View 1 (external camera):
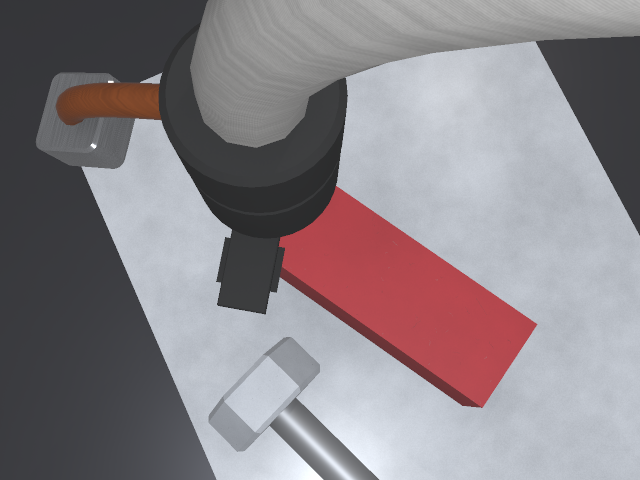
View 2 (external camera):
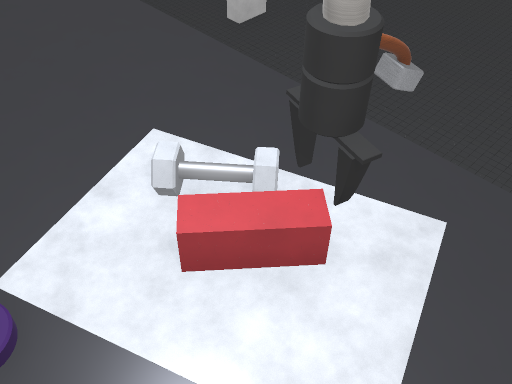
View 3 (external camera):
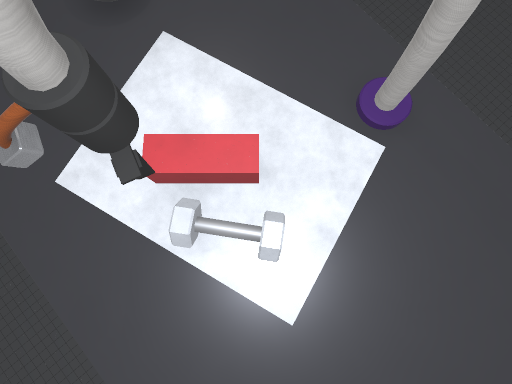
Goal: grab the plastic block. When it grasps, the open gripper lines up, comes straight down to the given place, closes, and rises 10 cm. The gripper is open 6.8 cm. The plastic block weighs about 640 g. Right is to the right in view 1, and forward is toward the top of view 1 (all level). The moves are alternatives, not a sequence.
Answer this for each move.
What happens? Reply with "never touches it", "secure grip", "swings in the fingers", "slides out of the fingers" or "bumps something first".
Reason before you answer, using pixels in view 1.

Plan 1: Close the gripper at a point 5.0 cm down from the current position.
Open fingertips: [268, 278] and [288, 174]
Their height above the table: 4.9 cm
Way in: a finger hits the plastic block at [299, 168].
Answer: bumps something first

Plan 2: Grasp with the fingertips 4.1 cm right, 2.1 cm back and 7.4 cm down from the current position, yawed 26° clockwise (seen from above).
Open fingertips: [311, 305] and [373, 222]
Their height above the table: 2.5 cm
Way in: clear.
The fingers overlap it by 4.4 cm from their tips.
Width at the pads: 6.0 cm
Once gripped, the pads press on it head-on.
Weight: about 640 g
Center of mass: [385, 289], 3.2 cm horizontally from the middle of where it's gripped
The pads can hold that.
Answer: secure grip
